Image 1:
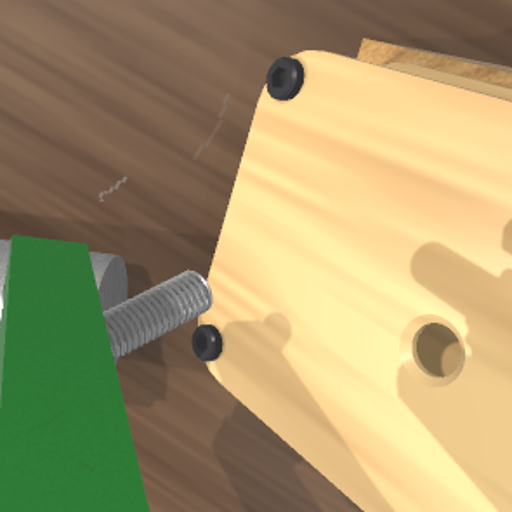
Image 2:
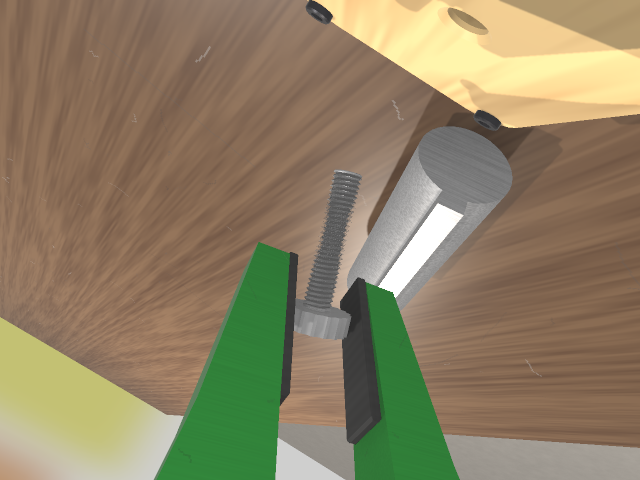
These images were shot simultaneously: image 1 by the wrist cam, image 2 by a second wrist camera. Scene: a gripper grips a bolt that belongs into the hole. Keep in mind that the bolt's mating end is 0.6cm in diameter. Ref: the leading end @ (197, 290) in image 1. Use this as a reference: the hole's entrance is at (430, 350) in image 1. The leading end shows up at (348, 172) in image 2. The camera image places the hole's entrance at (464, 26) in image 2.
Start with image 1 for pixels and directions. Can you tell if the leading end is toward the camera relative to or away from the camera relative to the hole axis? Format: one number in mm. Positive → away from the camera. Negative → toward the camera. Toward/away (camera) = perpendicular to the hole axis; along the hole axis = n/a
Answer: 11

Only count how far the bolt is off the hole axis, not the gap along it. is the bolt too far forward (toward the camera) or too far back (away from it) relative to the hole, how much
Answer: too far back, 11 mm

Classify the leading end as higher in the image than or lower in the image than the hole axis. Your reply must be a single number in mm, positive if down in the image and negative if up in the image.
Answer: -10

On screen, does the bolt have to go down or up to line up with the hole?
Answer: Down

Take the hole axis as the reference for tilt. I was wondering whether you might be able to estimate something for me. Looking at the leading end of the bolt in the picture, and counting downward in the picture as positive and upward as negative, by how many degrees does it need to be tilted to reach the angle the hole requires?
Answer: +20.3°

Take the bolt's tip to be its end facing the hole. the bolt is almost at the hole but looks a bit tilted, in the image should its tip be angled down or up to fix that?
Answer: its tip should be angled down.
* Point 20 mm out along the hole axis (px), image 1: (320, 361)
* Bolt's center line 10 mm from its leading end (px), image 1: (139, 320)
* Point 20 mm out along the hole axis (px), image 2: (394, 138)
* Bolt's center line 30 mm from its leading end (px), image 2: (313, 318)
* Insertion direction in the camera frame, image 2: [0.52, -0.84, -0.18]
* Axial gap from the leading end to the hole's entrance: 29 mm
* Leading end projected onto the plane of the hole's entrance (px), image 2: (429, 39)
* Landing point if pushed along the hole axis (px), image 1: (356, 284)
